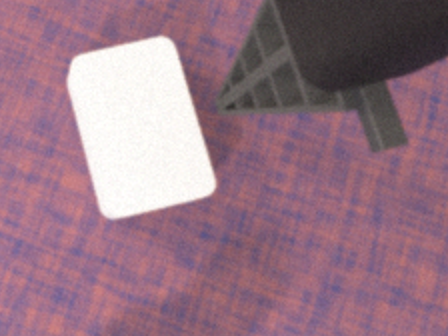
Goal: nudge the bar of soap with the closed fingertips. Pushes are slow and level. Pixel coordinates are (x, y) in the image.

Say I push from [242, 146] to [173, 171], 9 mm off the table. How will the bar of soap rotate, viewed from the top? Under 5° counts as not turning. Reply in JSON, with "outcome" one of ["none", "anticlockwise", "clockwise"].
{"outcome": "clockwise"}
